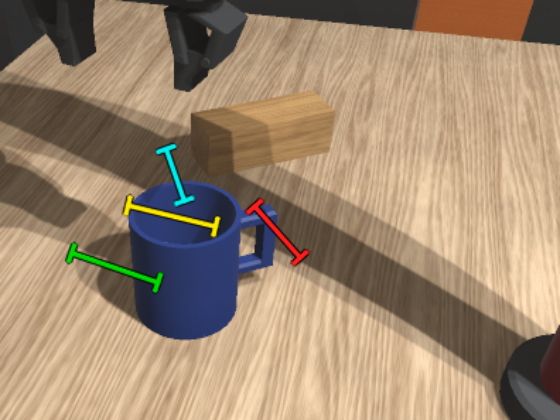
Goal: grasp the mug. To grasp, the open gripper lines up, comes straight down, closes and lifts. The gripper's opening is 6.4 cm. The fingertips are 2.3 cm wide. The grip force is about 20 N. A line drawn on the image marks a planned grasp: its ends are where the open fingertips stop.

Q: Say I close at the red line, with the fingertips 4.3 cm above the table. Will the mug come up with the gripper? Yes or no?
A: Yes
